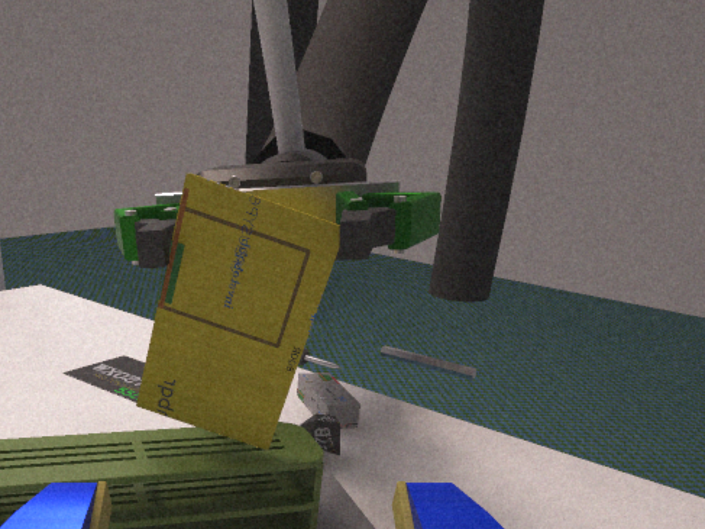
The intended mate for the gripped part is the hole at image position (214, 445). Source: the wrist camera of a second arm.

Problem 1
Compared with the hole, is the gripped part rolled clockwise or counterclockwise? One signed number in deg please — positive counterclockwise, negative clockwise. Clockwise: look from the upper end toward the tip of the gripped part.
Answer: -23

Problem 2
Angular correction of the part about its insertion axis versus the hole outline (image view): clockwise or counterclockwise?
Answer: counterclockwise

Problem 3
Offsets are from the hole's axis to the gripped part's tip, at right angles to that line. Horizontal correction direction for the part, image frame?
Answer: right

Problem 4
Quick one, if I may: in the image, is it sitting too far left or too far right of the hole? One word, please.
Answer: left

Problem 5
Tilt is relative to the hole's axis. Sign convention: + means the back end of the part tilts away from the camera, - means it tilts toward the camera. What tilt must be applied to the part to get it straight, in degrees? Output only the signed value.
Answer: +5

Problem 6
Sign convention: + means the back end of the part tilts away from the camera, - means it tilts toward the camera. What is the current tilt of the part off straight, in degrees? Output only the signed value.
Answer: -5

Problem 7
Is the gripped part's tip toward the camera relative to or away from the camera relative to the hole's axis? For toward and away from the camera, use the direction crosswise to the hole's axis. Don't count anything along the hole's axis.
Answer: Toward

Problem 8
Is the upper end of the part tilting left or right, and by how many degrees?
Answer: Right, 13 degrees

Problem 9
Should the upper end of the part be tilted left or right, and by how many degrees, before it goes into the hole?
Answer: Left, 13 degrees

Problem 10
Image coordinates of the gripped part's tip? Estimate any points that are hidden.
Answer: (202, 428)

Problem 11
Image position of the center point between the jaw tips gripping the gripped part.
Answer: (250, 245)

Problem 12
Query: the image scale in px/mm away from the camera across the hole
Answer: 1.1

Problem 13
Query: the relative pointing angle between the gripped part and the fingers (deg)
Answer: 94°

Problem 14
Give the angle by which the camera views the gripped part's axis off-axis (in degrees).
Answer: 62°

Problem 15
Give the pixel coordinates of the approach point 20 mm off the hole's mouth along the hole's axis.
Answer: (215, 397)

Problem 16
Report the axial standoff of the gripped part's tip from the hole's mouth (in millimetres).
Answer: 8.6 mm

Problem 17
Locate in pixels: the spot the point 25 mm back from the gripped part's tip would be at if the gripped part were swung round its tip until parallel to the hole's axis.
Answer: (203, 366)
